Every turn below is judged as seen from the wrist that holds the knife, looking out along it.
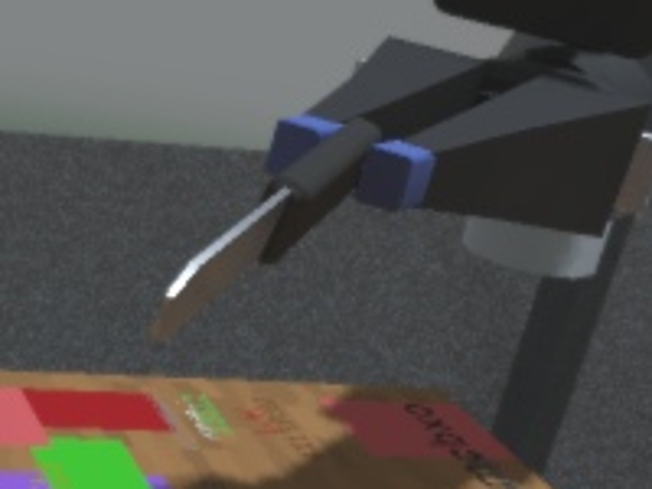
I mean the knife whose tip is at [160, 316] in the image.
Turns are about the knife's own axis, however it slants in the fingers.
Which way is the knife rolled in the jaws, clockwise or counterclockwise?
counterclockwise

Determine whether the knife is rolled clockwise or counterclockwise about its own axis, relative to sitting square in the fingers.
counterclockwise
